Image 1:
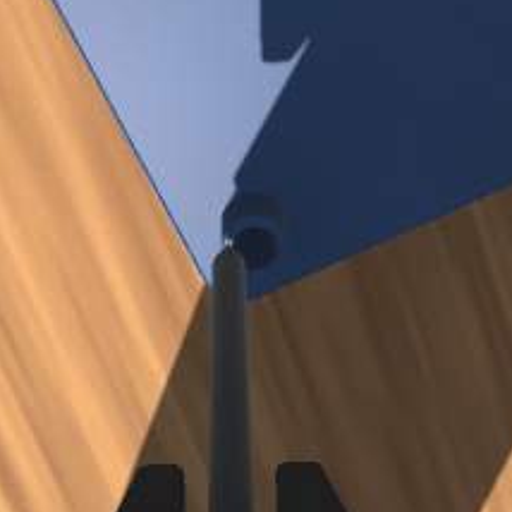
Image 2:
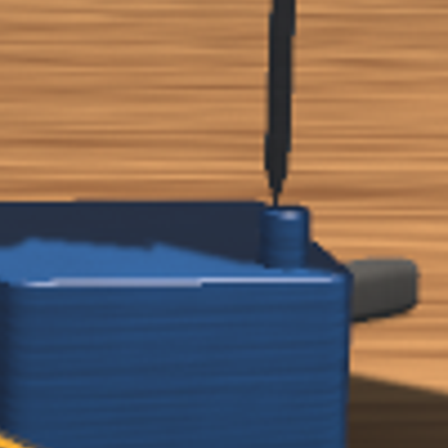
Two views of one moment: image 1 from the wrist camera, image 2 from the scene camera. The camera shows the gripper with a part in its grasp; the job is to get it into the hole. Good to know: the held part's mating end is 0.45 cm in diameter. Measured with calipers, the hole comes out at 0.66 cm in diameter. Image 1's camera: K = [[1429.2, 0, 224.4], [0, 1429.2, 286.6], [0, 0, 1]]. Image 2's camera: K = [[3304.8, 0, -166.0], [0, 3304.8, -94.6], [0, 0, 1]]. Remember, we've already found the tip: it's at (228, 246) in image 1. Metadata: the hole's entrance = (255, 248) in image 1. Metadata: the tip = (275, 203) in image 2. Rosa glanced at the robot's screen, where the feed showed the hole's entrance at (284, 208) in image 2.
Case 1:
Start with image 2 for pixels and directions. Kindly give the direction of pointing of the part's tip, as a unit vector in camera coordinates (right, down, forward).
[-0.02, 0.99, 0.13]
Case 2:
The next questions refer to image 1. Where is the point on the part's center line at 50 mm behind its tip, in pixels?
(230, 421)
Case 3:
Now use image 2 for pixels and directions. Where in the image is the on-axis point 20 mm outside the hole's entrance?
(288, 98)
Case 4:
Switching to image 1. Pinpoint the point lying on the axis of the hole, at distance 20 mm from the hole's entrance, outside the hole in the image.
(258, 307)
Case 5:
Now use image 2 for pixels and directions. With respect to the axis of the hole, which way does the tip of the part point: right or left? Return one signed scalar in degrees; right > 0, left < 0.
0
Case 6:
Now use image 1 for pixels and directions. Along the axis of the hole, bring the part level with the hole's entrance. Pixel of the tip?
(228, 242)
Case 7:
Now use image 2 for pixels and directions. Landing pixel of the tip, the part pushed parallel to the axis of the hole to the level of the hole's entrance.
(275, 212)
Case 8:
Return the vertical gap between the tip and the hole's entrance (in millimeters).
1.6 mm
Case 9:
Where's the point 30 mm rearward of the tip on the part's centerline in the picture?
(281, 36)
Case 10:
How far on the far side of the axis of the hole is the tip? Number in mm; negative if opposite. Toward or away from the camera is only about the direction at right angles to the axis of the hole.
-3.5
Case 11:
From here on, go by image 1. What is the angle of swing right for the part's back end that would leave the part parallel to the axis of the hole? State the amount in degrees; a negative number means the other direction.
0
